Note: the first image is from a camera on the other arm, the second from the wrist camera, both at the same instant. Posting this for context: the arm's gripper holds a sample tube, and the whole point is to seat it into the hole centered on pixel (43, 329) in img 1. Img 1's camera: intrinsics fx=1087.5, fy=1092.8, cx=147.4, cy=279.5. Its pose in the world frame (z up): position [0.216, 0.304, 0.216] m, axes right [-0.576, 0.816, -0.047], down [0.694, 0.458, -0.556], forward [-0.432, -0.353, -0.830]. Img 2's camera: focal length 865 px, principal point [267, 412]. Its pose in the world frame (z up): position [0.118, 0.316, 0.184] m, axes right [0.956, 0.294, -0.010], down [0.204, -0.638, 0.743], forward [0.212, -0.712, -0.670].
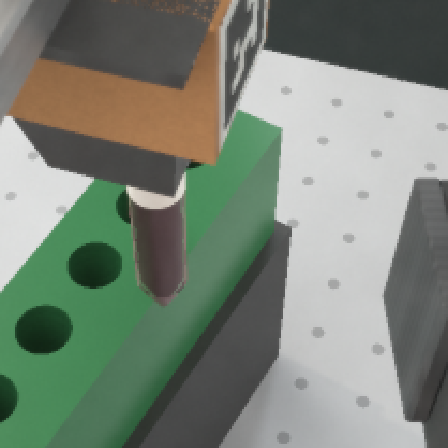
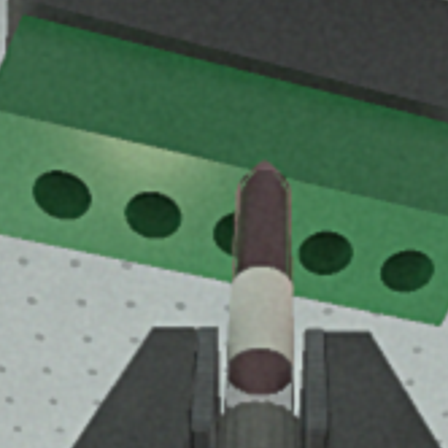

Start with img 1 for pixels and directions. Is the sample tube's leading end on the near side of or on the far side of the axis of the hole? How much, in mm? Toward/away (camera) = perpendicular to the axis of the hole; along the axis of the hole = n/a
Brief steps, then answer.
Img 1: leading end at [163, 301], hole at [43, 329]
Img 2: leading end at [264, 166], hole at [325, 253]
Let g be the gap along the axis, d the offset away from img 1's camera, and s the offset to the right in img 1
s ≈ 20.2 mm
In img 1 it looks -0.2 mm out along the axis: 0.53 g + 0.84 d - 0.09 s = -0.2
In img 2 it looks -8.7 mm across the axis (right is positive): -0.93 d - 0.36 s = -8.7
Solving: g = 0.6 mm, d = 1.5 mm
Answer: far side, 1.5 mm
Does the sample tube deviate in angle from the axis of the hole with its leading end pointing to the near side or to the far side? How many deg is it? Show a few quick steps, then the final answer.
Leading end at [163, 301]
20 mm back along its center line: [158, 228]
If it were straight, that would be at [158, 228]
The difference has a component of 0.0 px to the near side
At about 5.41 px/mm, that's 0.0 / 5.41 = 0.0 mm
Its back end leans asin(0.0 / 20) = 0° that way
Answer: 0°
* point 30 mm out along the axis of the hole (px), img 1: [16, 218]
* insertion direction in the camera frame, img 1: [0.05, 0.56, 0.83]
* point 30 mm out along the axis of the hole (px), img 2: [332, 378]
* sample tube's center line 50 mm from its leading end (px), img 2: [259, 400]
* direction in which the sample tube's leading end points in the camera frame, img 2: [0.01, -0.74, 0.67]
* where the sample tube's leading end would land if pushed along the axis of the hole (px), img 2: [264, 164]
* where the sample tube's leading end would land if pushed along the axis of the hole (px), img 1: [163, 303]
